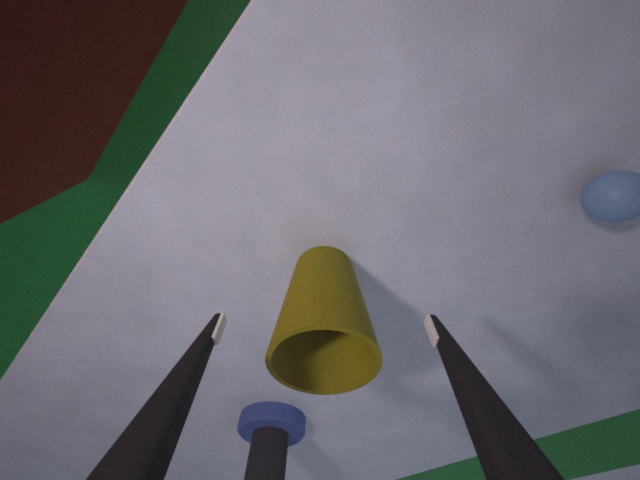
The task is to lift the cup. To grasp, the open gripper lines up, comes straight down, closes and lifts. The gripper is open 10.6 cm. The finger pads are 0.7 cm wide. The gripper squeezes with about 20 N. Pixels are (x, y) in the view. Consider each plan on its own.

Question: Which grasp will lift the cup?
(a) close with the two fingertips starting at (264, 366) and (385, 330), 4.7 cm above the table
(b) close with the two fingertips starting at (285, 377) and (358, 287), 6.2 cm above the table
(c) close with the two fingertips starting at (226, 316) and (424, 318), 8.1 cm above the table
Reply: (b)

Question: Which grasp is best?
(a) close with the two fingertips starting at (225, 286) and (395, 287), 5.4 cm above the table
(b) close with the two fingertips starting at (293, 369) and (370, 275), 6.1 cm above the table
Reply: (b)

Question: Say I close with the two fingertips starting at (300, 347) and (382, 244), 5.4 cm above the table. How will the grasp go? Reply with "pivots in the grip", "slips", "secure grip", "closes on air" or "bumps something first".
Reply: secure grip
